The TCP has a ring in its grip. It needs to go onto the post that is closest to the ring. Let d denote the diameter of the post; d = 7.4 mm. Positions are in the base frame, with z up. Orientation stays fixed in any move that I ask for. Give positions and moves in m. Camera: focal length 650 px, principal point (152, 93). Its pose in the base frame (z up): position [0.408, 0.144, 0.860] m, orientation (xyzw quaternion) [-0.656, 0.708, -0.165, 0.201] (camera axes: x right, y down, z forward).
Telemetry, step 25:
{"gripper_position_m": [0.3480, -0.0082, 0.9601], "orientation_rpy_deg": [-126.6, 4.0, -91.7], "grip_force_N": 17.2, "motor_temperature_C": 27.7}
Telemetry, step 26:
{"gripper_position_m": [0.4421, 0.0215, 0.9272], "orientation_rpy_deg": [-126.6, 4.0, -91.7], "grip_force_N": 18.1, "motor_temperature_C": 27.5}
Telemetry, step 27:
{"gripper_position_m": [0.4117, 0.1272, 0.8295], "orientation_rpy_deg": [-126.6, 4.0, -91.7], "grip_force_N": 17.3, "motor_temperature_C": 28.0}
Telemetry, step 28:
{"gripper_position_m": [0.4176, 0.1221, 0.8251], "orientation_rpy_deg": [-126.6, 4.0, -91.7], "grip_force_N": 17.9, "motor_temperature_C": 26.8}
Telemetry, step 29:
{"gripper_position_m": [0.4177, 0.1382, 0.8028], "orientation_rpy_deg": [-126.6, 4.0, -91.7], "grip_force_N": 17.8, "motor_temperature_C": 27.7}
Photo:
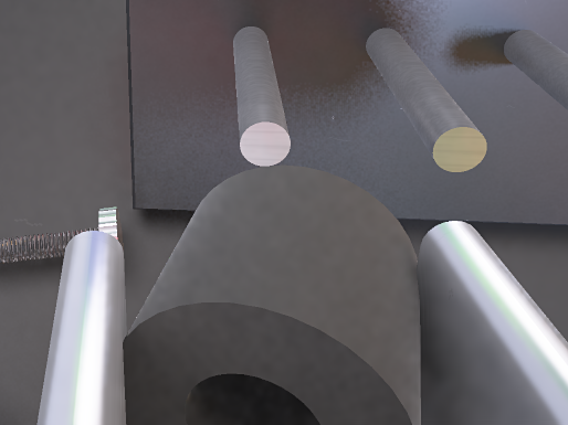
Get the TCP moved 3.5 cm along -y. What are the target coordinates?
[0.4177, 0.1032, 0.8028]
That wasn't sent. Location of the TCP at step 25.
[0.3480, -0.0082, 0.9601]
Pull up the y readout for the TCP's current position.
0.1382 m
